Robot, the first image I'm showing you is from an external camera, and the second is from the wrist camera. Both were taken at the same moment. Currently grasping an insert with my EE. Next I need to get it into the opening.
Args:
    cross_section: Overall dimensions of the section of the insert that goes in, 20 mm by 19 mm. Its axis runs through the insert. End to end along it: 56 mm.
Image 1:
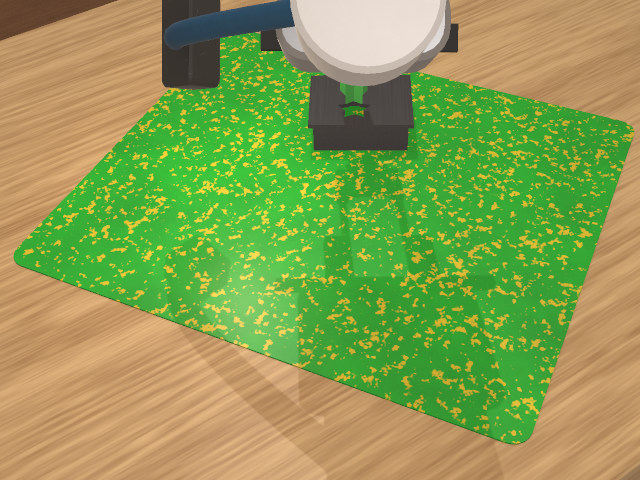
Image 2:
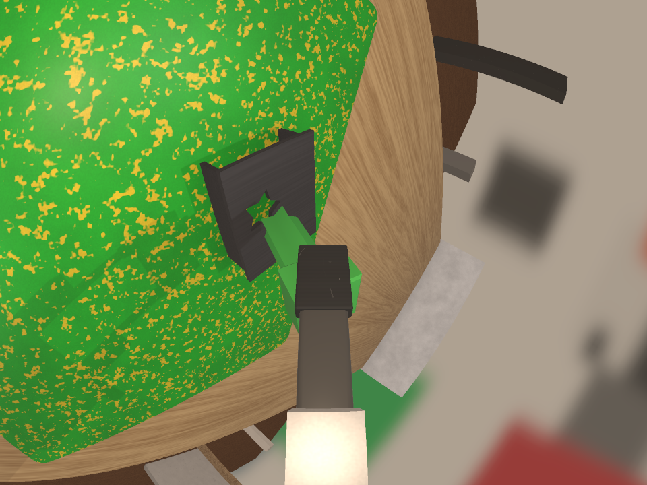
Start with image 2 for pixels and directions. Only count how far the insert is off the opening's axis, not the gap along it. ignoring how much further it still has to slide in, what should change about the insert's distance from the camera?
make it farther
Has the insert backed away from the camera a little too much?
No
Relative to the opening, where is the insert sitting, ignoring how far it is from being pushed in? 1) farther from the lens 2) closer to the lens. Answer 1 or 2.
2
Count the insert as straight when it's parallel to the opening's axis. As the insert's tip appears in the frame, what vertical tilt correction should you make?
Tip tilted down
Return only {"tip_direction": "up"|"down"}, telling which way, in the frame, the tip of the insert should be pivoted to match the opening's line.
{"tip_direction": "down"}
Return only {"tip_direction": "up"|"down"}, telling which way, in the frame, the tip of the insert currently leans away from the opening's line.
{"tip_direction": "up"}
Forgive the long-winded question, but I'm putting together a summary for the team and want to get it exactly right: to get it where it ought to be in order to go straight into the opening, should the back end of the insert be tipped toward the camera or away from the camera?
Away
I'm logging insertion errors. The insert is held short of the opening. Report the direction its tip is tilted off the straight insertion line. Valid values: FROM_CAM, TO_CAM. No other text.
FROM_CAM
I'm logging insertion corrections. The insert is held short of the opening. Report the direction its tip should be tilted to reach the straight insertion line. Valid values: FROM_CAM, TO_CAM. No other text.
TO_CAM
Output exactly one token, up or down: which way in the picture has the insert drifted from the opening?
down
